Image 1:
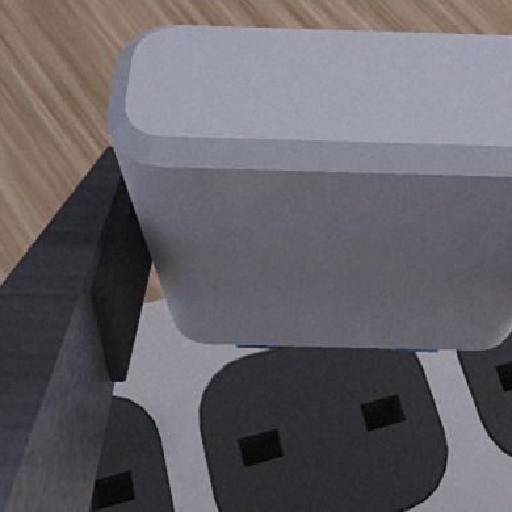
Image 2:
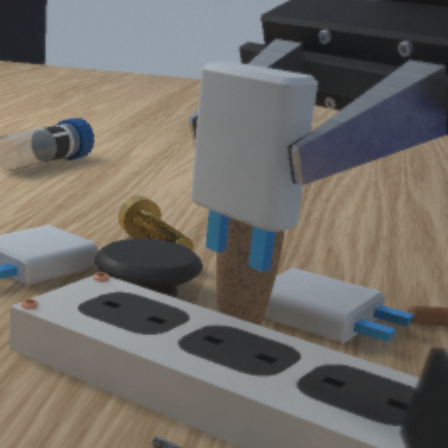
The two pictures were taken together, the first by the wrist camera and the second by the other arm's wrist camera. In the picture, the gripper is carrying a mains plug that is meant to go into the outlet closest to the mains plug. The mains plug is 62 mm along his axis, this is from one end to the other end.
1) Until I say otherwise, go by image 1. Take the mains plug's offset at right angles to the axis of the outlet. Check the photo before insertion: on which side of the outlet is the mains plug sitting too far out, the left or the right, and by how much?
The right, 1.5 mm
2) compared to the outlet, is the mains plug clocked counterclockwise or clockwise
clockwise
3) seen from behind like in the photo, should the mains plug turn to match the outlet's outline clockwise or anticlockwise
anticlockwise
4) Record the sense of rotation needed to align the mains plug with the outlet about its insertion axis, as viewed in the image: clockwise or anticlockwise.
anticlockwise
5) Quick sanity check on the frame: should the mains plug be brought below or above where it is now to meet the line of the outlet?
Below
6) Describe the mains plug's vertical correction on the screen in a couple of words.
Move it down
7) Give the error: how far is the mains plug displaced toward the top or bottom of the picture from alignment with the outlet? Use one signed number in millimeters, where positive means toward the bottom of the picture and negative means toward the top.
-5.4 mm
